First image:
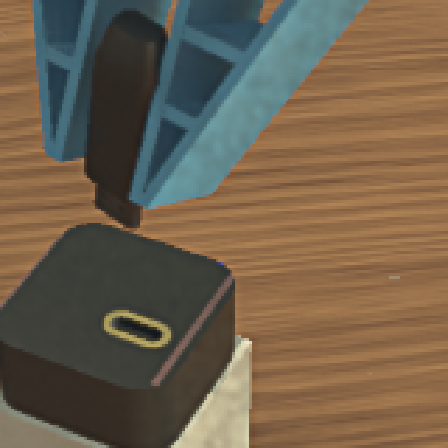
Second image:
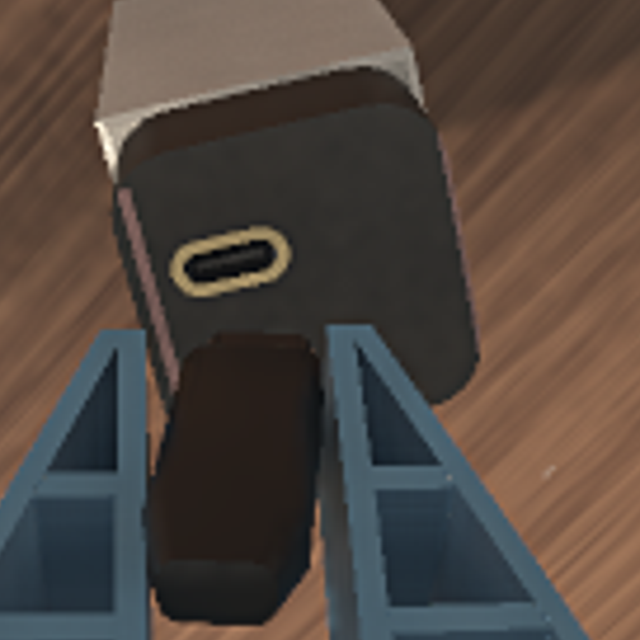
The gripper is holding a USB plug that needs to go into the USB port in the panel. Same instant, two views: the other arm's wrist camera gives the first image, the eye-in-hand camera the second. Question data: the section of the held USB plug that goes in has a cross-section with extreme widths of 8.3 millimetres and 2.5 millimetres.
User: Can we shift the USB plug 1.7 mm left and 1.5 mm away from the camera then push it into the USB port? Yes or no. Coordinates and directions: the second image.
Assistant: No. Swing the USB plug's rear end 8° right, pivoting on its tip. Twist it 13° counterclockwise, as seen from its rear end. Then make that move, and push it straight in.
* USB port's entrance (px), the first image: (136, 329)
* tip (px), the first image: (116, 215)
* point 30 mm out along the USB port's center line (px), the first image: (130, 180)
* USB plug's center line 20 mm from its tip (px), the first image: (128, 112)
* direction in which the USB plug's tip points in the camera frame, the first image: [-0.13, 0.65, 0.75]
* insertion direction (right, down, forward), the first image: [-0.01, 0.70, 0.71]
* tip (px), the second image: (260, 345)
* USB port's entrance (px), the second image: (230, 261)
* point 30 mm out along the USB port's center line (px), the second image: (246, 398)
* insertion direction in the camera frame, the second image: [0.00, -0.47, 0.88]
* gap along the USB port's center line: 23.8 mm
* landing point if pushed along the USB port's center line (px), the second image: (245, 245)
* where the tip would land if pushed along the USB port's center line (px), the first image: (122, 330)
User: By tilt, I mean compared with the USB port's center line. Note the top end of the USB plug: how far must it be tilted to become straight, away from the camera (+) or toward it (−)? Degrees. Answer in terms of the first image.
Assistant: 4°
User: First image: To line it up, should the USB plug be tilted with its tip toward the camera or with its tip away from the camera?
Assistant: Tilt it 4° with its tip toward the camera.
